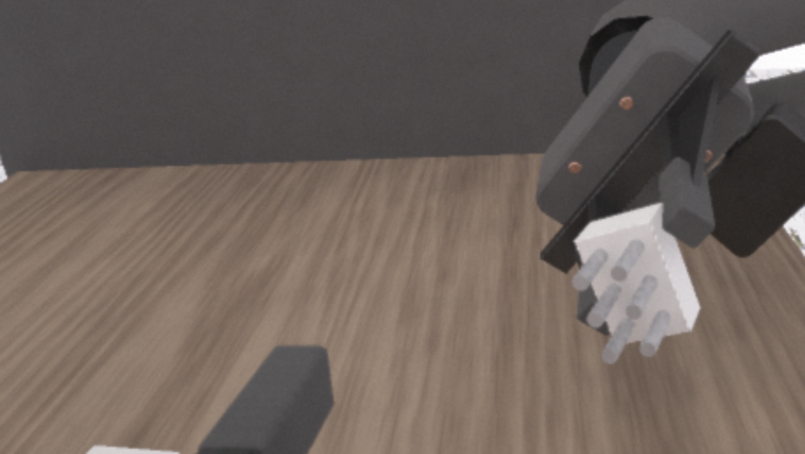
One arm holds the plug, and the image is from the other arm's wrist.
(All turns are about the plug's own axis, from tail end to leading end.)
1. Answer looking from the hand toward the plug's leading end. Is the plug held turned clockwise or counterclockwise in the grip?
counterclockwise
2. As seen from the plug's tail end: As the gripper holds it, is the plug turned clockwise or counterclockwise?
counterclockwise
